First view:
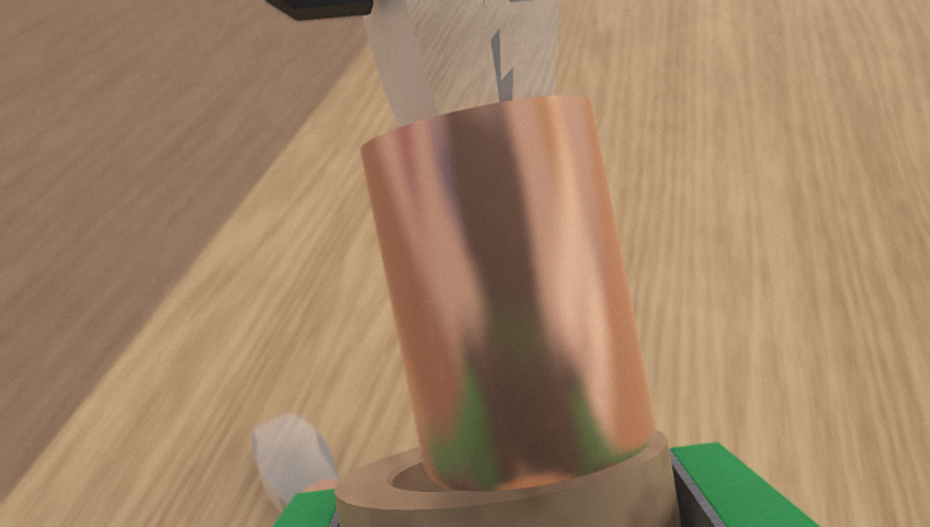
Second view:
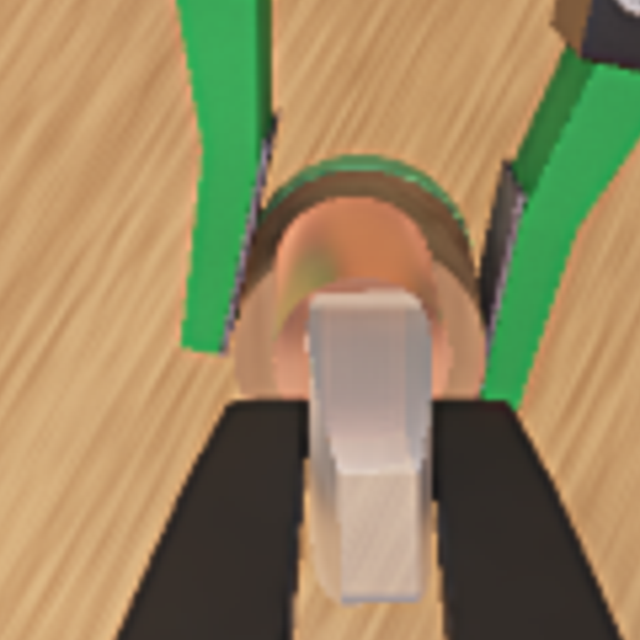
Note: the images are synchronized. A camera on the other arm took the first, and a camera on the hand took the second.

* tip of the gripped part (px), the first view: [540, 453]
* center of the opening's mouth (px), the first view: [499, 458]
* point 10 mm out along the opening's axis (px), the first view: [480, 340]
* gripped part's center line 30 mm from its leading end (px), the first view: [456, 32]
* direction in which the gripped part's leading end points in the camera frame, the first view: [0.20, 0.98, 0.00]
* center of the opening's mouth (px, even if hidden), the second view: [359, 355]
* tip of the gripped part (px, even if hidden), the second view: [352, 267]
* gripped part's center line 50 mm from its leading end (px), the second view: [376, 509]
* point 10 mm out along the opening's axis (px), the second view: [359, 399]
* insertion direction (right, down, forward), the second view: [0.00, -0.26, 0.96]
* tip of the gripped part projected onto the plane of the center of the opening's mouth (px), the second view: [352, 258]
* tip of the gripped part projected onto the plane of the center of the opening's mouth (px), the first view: [545, 484]
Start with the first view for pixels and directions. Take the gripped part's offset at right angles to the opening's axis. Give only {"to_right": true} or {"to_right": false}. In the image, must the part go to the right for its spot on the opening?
{"to_right": false}
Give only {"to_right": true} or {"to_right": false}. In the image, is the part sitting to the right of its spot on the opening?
{"to_right": true}
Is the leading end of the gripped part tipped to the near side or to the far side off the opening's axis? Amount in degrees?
far side, 2 degrees
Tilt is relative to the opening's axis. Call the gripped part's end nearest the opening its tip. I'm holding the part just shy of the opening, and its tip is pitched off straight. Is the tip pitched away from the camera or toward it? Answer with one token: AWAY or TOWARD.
AWAY
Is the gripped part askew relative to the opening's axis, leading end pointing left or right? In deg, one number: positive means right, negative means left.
+2
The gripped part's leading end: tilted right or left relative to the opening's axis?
right
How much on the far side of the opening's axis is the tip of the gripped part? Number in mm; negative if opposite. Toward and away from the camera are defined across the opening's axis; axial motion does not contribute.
-11.0
